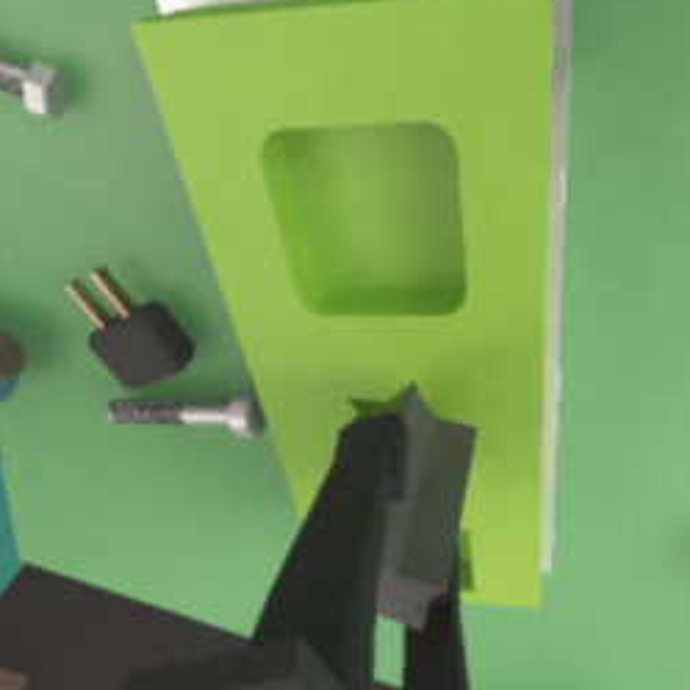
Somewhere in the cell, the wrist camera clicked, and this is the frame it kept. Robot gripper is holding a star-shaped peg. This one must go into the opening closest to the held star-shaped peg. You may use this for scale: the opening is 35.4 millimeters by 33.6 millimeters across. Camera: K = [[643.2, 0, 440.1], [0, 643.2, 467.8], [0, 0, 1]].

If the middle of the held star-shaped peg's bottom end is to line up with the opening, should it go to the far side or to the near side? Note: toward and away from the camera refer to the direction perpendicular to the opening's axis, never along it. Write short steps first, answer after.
Leading end at [416, 436], opening at [402, 429]
Gap along the axis ≈ 6.0 mm
Pushed straight in, it lands at [420, 423]
Its miss has a component of 11.4 px to the near side
Scale that way ≈ 2.61 px/mm
Offset = 11.4 / 2.61 = 4.4 mm
Final answer: far side
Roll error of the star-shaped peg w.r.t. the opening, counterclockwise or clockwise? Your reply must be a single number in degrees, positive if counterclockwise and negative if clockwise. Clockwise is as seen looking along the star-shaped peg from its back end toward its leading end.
13
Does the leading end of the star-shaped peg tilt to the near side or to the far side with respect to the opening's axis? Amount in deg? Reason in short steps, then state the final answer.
If it were straight, the star-shaped peg would be seen about 42° from end-on
It's seen about 46° from end-on
Its back end leans 46 - 42 = 4° to the far side, so its leading end points to the near side
Final answer: 4 degrees to the near side
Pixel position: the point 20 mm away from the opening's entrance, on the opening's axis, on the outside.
[387, 475]
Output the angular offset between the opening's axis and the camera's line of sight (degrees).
41
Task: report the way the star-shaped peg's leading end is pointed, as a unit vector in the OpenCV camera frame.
[0.16, -0.73, 0.67]
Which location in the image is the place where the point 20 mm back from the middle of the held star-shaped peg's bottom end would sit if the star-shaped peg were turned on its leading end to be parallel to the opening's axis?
[401, 485]
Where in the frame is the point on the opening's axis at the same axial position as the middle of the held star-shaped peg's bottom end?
[398, 442]
